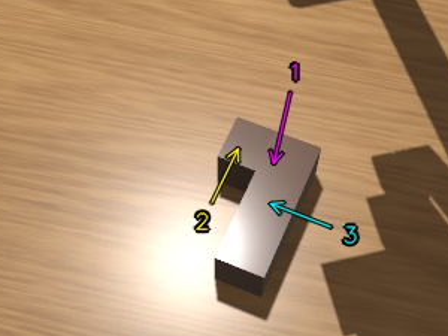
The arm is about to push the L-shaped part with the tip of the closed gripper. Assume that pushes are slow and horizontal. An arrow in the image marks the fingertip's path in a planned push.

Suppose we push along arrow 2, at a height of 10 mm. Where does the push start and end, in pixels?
From (211, 202) to (238, 148)

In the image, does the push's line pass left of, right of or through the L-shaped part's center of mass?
Left of it

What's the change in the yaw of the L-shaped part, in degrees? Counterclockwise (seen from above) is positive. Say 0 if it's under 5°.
-35
